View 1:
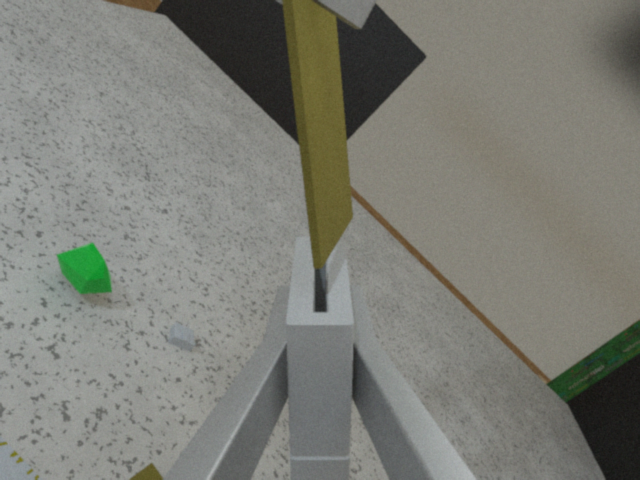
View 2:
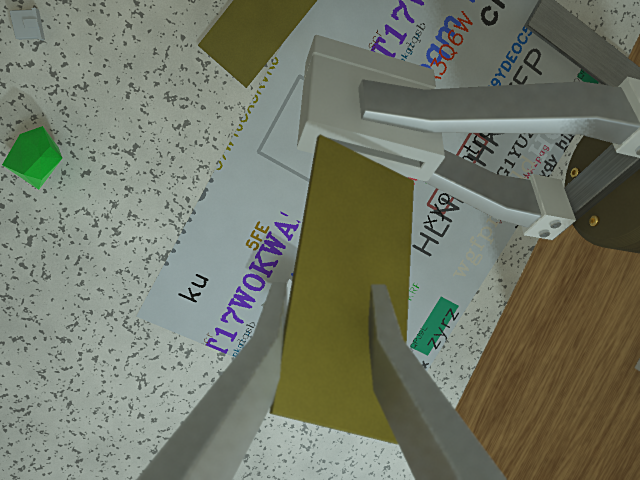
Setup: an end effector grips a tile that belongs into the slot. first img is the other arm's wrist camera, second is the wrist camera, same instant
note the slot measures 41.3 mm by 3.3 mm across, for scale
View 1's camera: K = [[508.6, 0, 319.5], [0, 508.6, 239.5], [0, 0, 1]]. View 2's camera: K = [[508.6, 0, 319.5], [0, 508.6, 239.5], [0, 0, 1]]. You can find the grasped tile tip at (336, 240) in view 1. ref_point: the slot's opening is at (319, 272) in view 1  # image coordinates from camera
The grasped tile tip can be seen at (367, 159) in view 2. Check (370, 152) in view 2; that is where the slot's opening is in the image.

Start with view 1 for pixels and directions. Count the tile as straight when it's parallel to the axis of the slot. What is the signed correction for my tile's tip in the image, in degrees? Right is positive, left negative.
-6°
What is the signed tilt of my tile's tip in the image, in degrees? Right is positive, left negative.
6°
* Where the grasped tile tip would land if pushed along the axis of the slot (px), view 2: (367, 142)
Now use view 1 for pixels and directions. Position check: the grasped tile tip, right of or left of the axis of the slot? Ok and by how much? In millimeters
Right, 4.3 mm
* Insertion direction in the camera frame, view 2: [0.05, -0.82, 0.57]
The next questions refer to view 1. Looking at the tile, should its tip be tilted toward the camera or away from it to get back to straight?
away
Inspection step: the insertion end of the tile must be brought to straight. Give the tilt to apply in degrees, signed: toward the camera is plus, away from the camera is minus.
-3°
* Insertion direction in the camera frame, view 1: [0.00, 0.93, 0.37]
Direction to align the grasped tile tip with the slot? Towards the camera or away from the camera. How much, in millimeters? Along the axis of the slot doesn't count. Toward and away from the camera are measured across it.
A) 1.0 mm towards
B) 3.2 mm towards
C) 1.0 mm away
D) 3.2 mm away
B
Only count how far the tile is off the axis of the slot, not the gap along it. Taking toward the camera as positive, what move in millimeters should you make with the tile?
3.2 mm
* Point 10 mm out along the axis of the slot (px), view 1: (319, 238)
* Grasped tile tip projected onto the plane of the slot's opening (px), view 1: (335, 267)
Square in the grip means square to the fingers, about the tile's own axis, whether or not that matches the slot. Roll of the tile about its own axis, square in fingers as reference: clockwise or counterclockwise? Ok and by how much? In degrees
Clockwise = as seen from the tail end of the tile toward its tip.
Clockwise, 30°
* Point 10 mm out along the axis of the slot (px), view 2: (371, 173)
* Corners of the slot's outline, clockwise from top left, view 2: (318, 136), (424, 162), (420, 168), (316, 142)
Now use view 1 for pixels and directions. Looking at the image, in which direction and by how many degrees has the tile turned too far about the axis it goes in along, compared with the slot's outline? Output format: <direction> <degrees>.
clockwise 14
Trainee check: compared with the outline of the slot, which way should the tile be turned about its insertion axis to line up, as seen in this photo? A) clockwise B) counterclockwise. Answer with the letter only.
B
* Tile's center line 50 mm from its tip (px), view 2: (353, 288)
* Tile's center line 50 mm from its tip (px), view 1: (316, 42)
